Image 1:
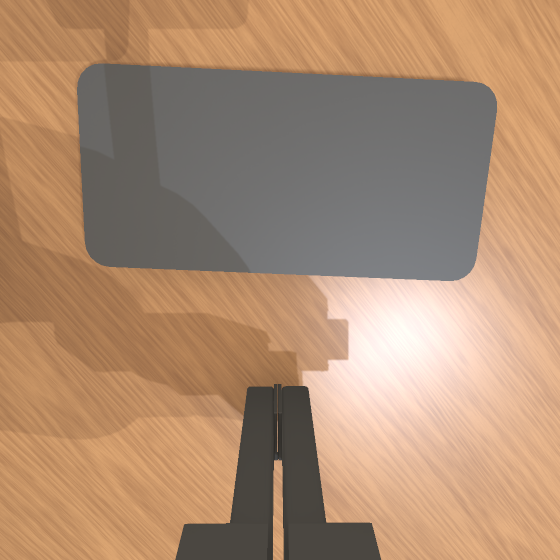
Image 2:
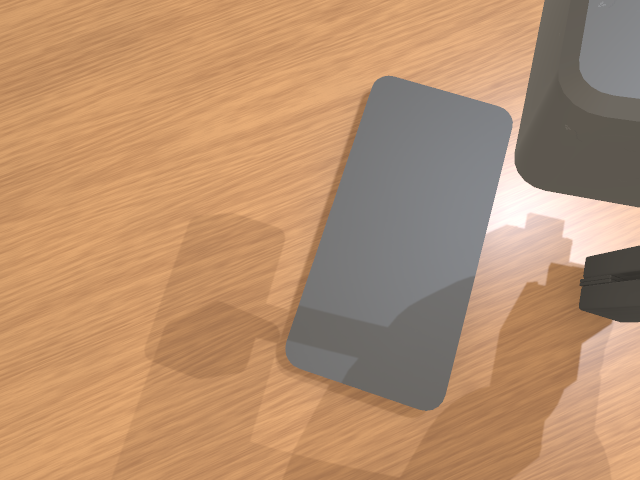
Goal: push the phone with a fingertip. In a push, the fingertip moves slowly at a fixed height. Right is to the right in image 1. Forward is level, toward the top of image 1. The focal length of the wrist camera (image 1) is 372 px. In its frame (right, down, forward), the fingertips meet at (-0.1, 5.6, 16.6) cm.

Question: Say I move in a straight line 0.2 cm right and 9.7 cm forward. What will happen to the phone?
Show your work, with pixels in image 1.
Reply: The push goes from (277, 406) to (282, 183).
In image 1, it goes mostly up.
The center of mass is at (285, 179).
The push's line passes through the center of mass.
Pushing up, through the center of mass, slides it with almost no turn.
Answer: It slides along with almost no turn.
